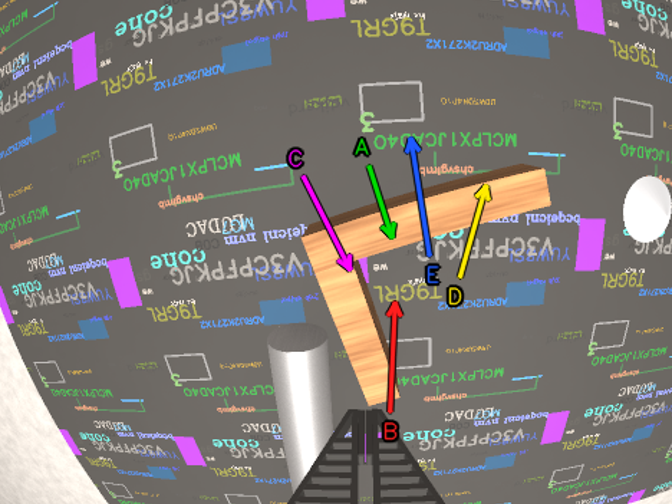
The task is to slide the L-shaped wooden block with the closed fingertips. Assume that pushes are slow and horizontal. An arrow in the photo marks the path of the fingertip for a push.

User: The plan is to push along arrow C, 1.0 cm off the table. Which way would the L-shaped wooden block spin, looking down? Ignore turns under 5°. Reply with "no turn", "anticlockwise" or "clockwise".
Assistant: anticlockwise
